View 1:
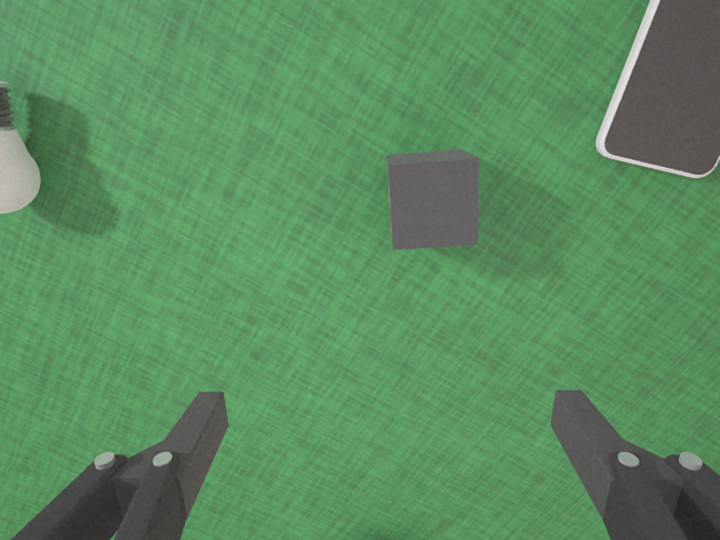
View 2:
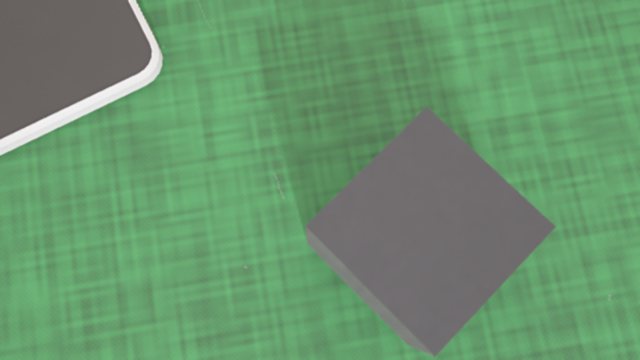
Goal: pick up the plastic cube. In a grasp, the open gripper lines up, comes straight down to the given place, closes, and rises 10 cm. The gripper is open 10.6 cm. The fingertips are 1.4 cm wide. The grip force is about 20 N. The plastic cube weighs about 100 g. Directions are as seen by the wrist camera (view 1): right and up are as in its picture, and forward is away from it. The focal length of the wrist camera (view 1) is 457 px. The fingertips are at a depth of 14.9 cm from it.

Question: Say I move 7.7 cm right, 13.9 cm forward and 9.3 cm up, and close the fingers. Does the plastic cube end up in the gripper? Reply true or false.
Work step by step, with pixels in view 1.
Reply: Open fingertips: (412, 195) and (582, 192)
Their height above the table: 1.2 cm
Way in: a finger hits the plastic cube at (403, 196).
Answer: false

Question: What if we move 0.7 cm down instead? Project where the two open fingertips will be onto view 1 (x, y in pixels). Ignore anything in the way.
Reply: (226, 431) and (552, 430)

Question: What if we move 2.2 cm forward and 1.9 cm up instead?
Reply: (243, 341) and (527, 339)

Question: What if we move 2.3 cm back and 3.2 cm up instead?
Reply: (202, 319) and (587, 316)

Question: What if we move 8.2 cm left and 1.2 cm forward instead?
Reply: (6, 399) and (303, 398)
